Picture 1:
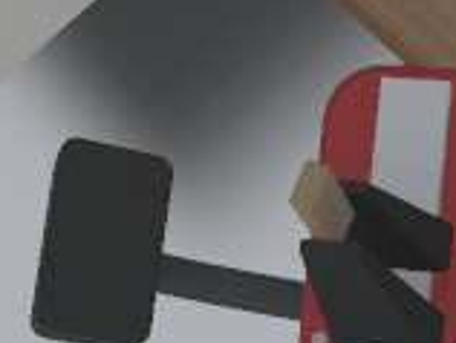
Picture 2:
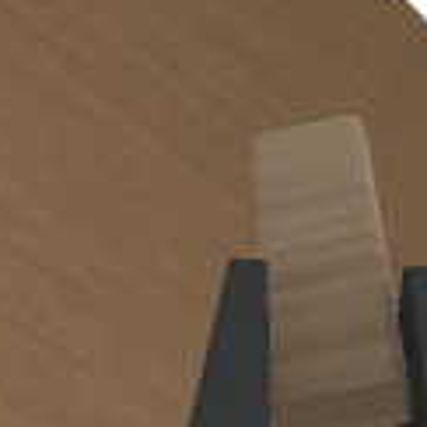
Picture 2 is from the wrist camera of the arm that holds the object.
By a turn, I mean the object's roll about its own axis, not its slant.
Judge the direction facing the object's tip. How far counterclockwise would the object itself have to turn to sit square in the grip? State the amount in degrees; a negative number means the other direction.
16

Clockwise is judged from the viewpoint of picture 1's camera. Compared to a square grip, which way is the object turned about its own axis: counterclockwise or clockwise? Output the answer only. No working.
Clockwise

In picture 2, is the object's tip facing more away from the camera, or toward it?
Away

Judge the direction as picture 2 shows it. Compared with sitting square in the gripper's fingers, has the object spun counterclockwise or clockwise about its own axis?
Counterclockwise

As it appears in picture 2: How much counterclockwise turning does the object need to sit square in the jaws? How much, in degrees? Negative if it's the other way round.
-16
